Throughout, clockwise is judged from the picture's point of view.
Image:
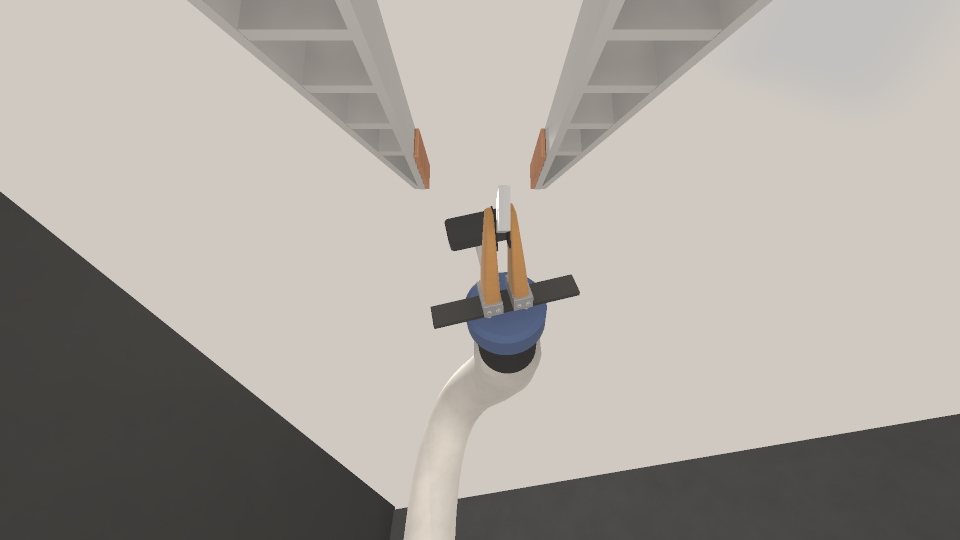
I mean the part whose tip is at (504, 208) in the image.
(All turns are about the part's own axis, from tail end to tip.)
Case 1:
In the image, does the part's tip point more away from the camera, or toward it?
toward
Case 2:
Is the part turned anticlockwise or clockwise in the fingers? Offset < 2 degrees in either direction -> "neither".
clockwise
